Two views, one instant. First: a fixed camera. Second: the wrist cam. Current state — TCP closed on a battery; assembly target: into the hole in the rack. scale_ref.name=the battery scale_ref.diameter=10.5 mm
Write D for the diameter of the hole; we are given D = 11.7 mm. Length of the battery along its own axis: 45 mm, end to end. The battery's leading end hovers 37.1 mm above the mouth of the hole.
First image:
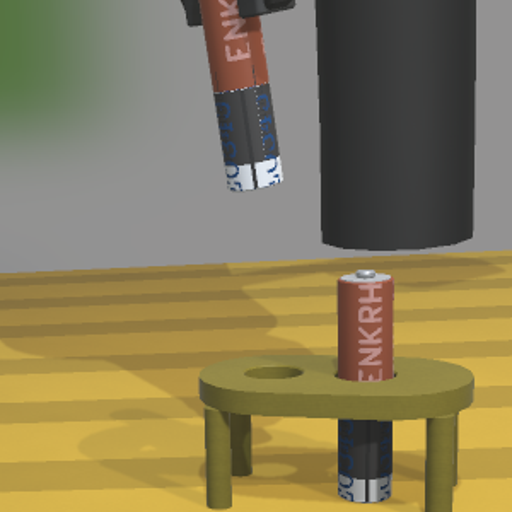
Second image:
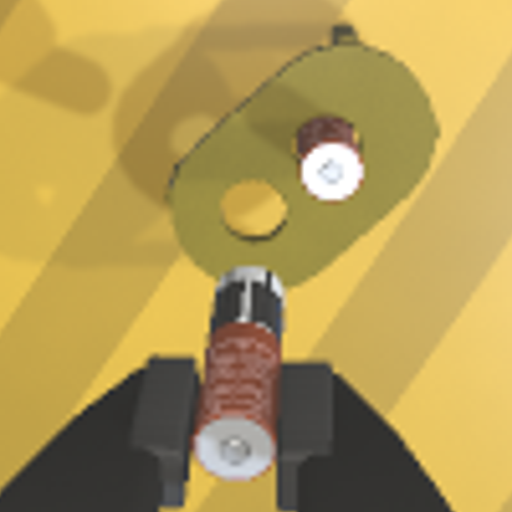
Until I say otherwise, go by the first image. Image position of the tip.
(255, 186)
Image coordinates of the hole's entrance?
(273, 371)
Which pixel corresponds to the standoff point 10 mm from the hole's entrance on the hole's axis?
(272, 322)
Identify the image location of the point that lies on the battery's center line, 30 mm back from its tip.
(232, 26)
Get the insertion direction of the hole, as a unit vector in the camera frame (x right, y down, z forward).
[0.06, 0.97, 0.25]
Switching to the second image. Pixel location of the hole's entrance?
(253, 212)
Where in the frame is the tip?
(249, 295)
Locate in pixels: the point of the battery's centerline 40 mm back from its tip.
(236, 432)
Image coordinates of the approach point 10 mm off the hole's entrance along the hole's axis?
(252, 226)
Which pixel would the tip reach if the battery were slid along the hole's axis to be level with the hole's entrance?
(253, 230)
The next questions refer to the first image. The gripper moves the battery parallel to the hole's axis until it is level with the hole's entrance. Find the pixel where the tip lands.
(259, 374)
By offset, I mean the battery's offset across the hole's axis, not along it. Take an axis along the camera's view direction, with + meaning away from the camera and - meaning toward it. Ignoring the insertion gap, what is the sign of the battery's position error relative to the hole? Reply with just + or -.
-
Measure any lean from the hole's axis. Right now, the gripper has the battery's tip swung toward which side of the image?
Right
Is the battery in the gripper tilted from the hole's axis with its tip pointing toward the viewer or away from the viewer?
away
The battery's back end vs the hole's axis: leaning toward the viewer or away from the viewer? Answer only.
toward
